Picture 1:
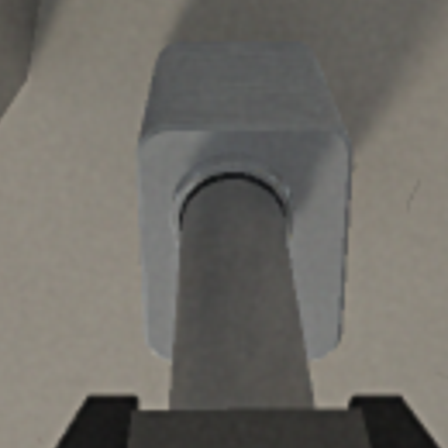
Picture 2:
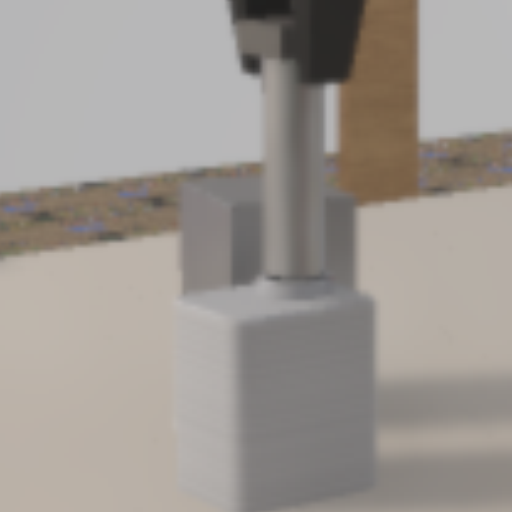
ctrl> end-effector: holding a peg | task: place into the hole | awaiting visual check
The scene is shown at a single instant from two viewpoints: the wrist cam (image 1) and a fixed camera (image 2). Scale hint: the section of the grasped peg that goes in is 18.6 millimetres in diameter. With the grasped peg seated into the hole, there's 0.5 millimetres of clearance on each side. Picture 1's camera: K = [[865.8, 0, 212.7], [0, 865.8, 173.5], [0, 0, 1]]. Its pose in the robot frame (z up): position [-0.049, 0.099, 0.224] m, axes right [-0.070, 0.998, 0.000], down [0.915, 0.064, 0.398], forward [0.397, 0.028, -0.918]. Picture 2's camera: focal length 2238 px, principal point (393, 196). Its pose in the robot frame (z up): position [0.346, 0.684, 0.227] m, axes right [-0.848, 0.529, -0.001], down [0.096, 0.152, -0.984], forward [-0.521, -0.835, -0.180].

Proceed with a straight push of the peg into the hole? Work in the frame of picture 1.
Yes. It's lined up and straight, so guide it straight in.
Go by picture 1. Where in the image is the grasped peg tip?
(232, 226)
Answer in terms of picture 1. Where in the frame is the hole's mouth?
(232, 221)
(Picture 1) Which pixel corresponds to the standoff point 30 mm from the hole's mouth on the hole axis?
(236, 310)
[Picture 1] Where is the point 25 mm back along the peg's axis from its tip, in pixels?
(236, 299)
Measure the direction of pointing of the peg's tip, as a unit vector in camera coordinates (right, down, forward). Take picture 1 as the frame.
[0.00, -0.40, 0.92]
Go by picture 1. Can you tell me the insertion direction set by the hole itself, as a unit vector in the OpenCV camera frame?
[0.00, -0.40, 0.92]
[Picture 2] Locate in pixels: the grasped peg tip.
(294, 270)
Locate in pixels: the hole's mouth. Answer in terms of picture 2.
(295, 275)
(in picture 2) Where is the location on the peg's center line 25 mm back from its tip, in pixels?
(294, 189)
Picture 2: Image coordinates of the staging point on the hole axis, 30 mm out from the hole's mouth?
(294, 177)
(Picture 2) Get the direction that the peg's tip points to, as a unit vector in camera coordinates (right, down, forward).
[0.00, 0.98, 0.18]
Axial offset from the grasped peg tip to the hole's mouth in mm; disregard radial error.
1.5 mm
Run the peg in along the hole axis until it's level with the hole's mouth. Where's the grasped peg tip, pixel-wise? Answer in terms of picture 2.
(295, 275)
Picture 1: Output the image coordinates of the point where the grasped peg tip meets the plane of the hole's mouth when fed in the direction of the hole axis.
(232, 222)
